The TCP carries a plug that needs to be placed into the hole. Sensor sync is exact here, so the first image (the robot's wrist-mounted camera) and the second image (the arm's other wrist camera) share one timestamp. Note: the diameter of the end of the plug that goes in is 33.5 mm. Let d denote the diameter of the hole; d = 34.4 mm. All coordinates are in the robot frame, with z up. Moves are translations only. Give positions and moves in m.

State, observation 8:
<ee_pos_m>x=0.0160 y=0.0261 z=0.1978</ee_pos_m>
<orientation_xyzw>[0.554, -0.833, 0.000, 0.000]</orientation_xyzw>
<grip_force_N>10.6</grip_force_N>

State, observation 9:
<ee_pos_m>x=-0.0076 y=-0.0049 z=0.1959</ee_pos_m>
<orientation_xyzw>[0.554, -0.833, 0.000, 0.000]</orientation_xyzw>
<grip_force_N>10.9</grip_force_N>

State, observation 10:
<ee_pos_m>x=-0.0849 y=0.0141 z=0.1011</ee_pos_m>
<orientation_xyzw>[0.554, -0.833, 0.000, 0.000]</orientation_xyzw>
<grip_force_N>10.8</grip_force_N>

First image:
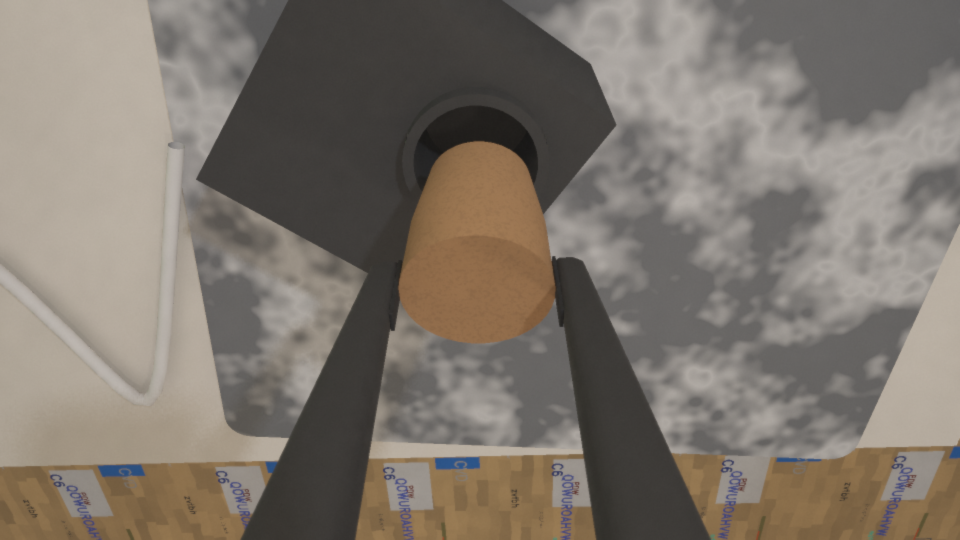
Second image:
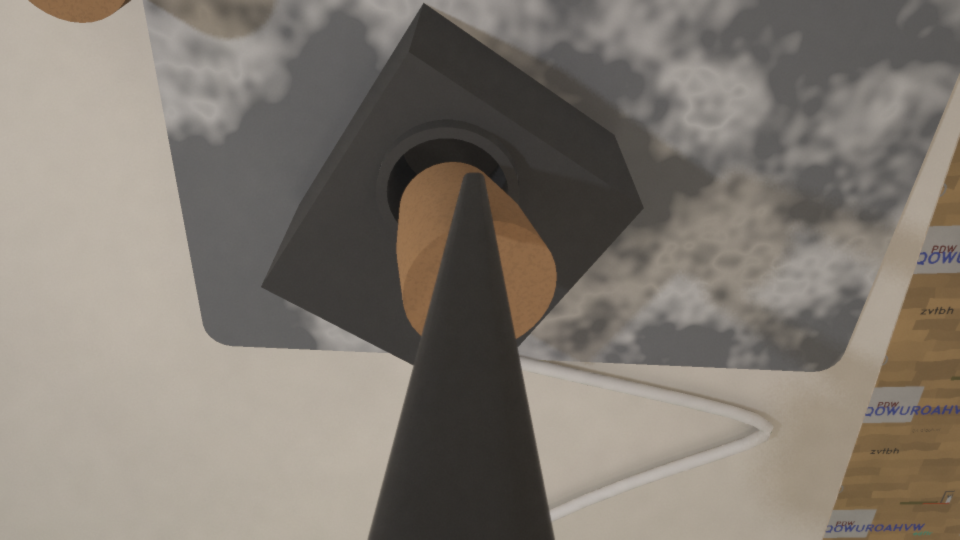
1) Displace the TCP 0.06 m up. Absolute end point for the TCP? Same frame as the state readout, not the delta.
x=-0.0849 y=0.0141 z=0.1611
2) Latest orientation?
[0.554, -0.833, 0.000, 0.000]
